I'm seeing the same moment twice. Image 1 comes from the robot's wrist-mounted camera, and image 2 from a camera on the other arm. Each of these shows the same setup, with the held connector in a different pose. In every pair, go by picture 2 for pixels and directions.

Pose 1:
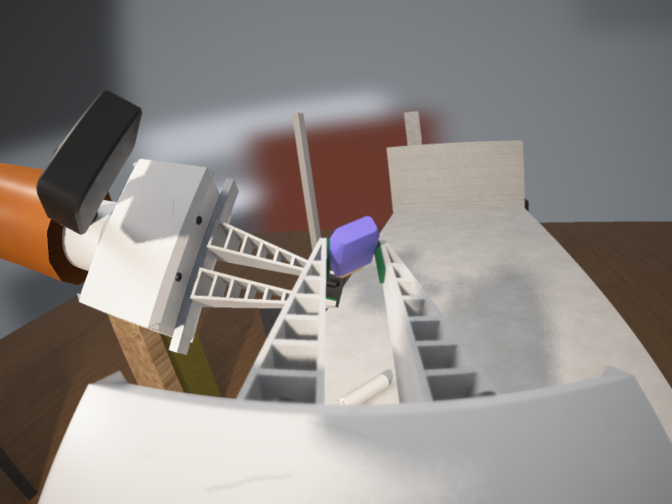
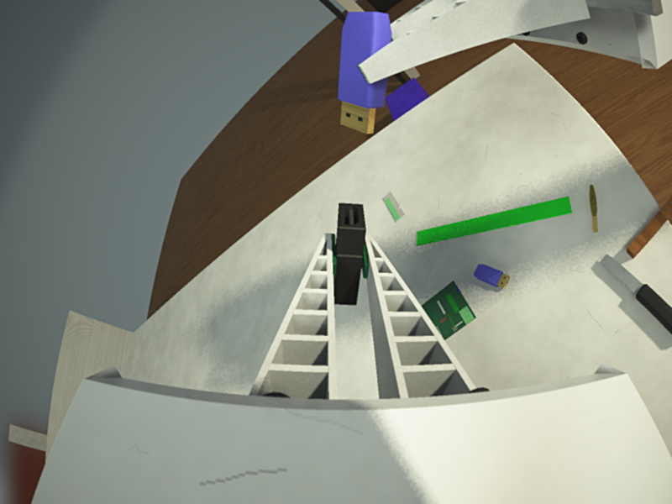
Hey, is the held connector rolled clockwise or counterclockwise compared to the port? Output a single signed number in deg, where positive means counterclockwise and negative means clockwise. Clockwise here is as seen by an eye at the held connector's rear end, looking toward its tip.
+38
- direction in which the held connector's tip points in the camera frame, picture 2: [-0.06, 0.81, 0.59]
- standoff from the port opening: 28.2 mm

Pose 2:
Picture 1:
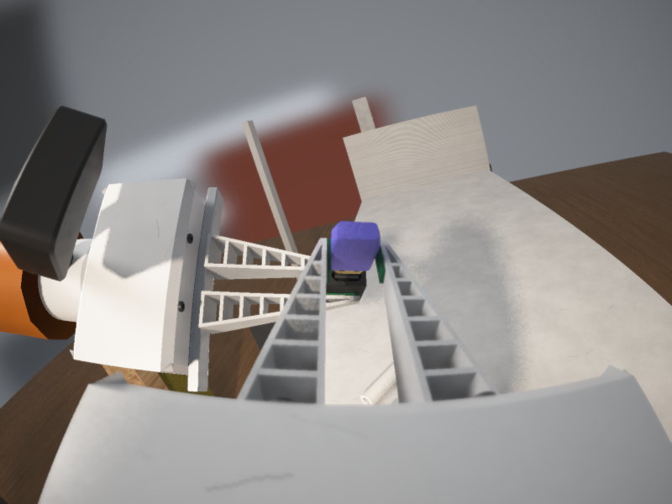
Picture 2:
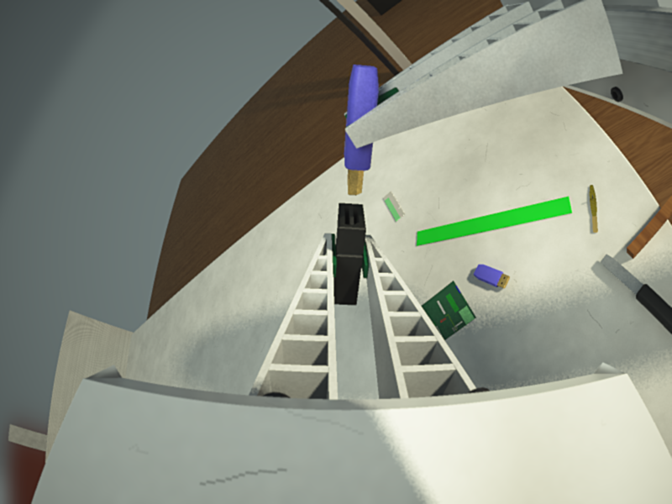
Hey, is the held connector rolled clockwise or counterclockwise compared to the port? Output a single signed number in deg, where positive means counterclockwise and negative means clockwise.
0
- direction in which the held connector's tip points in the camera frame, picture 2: [-0.06, 0.82, 0.56]
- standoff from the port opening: 10.5 mm

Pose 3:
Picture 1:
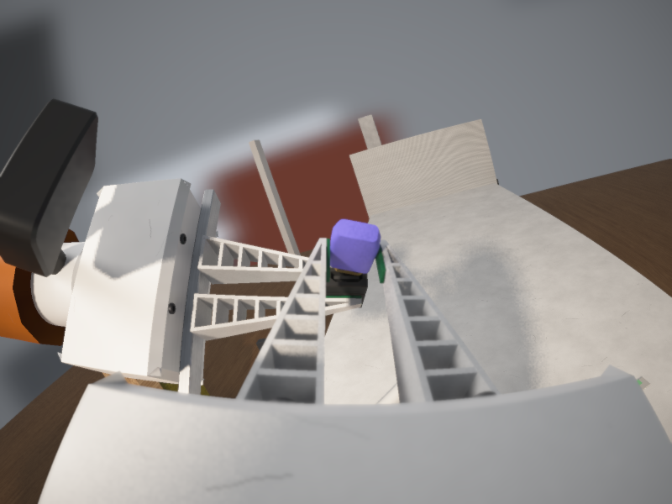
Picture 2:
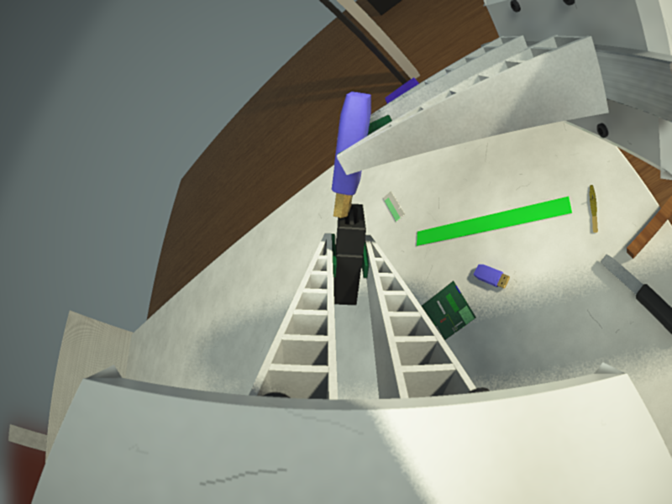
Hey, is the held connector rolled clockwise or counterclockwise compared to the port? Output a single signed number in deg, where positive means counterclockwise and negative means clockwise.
-10
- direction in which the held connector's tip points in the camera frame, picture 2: [-0.12, 0.84, 0.53]
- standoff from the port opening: 1.4 mm

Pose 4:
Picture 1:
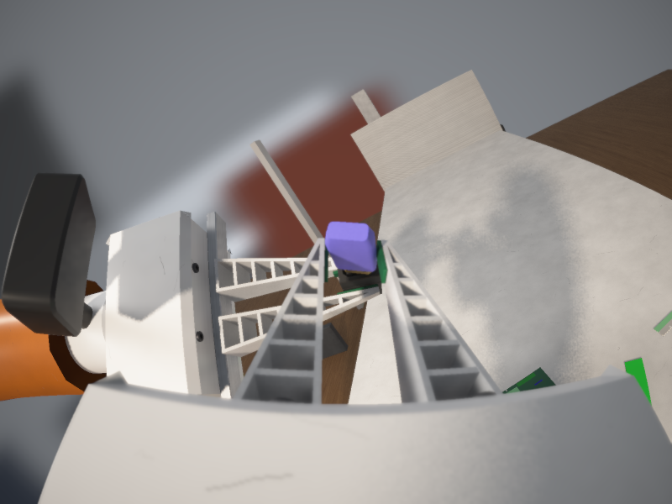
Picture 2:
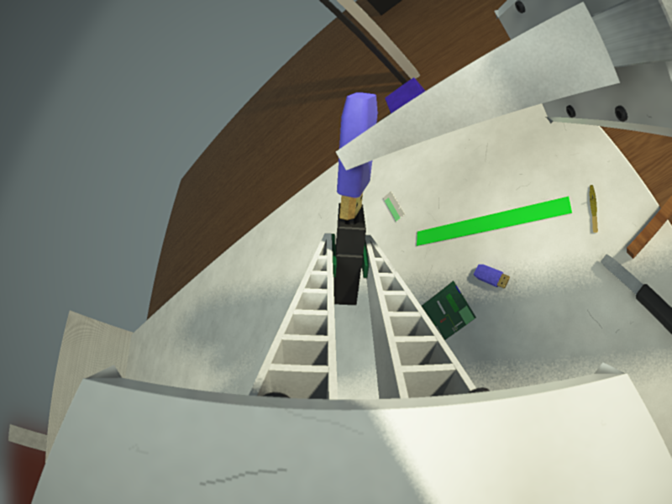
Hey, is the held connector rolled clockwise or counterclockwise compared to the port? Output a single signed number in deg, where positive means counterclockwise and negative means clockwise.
-17
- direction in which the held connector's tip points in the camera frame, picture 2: [-0.06, 0.82, 0.56]
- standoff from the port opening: 1.4 mm
